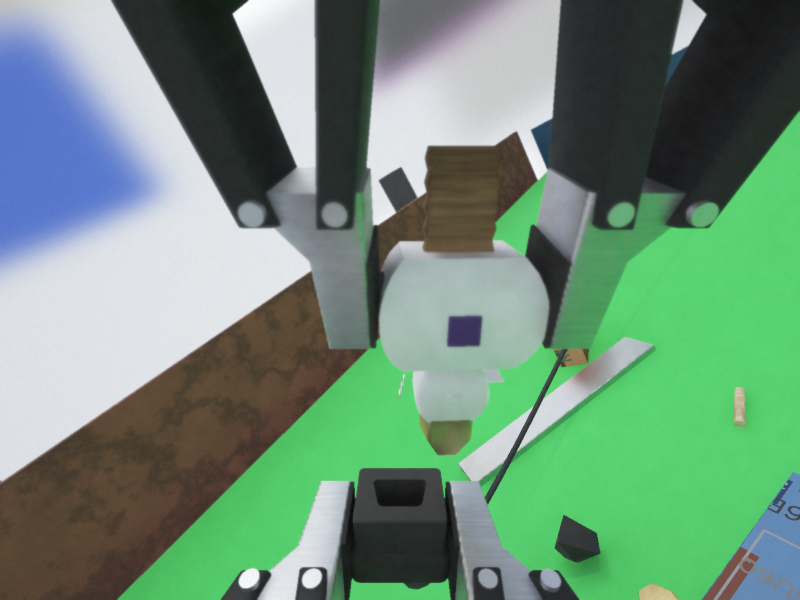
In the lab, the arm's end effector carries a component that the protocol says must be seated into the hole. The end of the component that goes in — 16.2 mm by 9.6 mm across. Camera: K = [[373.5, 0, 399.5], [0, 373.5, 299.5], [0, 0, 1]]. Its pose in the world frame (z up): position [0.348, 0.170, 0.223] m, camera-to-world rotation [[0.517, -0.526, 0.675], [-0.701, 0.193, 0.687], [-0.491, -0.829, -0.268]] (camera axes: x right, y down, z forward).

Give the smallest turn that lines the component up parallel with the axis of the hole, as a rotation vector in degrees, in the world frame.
[-1, 1, 1]
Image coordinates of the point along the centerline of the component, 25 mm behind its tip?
(450, 379)
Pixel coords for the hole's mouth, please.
(400, 492)
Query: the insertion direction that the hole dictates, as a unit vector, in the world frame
[-0.26, 0.42, -0.87]
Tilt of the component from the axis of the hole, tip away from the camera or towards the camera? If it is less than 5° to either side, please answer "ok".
ok
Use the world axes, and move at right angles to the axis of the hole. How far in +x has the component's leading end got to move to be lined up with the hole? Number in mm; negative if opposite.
-10.7
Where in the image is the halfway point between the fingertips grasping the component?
(453, 321)
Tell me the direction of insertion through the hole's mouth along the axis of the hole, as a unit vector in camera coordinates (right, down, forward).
[0.00, 0.94, 0.34]
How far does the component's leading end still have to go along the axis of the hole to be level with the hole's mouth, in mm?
12.4 mm
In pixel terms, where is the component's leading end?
(446, 449)
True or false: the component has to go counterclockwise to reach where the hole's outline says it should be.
False.
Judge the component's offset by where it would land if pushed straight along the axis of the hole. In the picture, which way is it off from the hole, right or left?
right
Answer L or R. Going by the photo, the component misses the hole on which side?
R
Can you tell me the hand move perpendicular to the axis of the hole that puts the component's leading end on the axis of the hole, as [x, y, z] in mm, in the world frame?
[-10.7, 7.3, 6.7]
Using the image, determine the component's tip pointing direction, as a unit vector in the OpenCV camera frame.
[0.00, 0.93, 0.37]
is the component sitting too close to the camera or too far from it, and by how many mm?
too far from the camera, 5.4 mm
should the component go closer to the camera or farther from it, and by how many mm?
closer to the camera, 5.4 mm
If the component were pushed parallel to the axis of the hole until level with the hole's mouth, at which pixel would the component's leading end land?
(444, 481)
